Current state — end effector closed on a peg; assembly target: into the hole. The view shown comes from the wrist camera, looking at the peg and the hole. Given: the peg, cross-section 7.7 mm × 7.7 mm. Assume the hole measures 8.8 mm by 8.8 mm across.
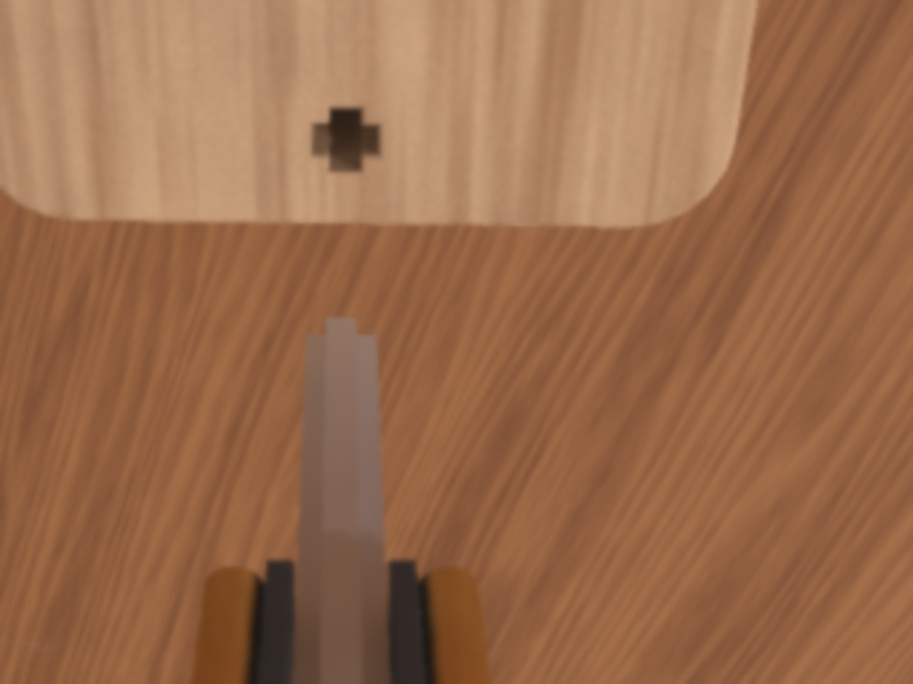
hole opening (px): [344, 140]
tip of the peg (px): [341, 345]
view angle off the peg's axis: 33.1°
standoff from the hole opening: 35 mm
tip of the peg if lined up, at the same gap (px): [336, 264]
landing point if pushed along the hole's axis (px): [348, 211]
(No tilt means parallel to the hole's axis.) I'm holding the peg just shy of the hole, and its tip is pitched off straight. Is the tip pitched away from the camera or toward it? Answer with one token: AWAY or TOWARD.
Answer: TOWARD
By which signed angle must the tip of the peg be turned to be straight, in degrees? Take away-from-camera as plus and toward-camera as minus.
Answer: +2.6°
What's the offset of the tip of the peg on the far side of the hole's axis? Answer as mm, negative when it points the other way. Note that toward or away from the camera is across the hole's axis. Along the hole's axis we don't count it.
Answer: 10
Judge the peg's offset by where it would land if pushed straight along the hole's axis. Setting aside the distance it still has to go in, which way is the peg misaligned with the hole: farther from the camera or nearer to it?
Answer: Farther
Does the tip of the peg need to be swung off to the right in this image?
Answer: Yes.
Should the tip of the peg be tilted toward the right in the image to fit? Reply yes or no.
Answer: yes
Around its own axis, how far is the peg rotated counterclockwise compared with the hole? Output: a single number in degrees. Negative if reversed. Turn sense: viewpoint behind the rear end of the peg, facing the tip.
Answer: 0.0
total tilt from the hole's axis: 3.1°
